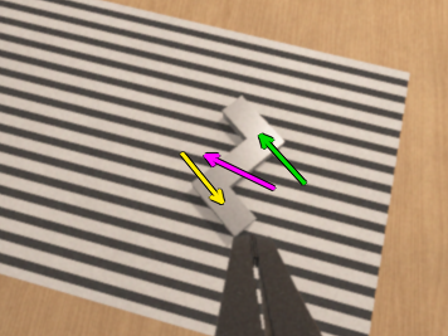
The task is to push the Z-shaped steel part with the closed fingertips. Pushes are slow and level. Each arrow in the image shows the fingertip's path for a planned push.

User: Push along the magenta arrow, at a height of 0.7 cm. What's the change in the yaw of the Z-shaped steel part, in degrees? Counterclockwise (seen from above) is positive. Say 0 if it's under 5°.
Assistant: -36
